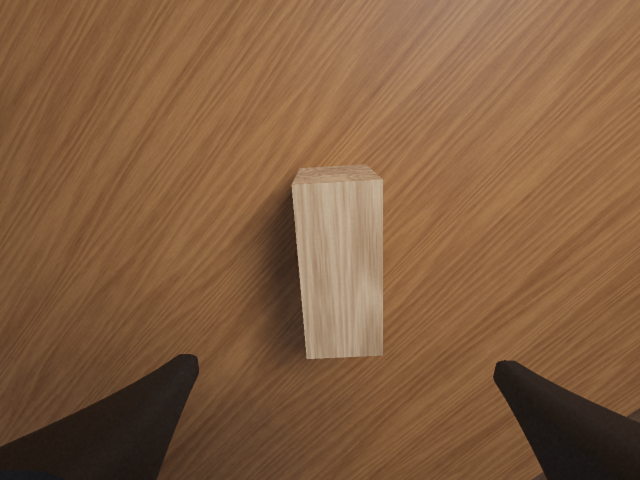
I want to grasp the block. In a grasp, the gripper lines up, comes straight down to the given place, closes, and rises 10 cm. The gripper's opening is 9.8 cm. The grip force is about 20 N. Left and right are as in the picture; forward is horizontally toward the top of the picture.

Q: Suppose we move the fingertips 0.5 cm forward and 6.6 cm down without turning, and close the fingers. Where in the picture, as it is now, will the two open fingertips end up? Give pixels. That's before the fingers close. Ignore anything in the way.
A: (242, 269) and (434, 273)

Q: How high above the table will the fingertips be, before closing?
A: 5.9 cm

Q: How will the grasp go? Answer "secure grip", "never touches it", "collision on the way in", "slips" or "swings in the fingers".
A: secure grip
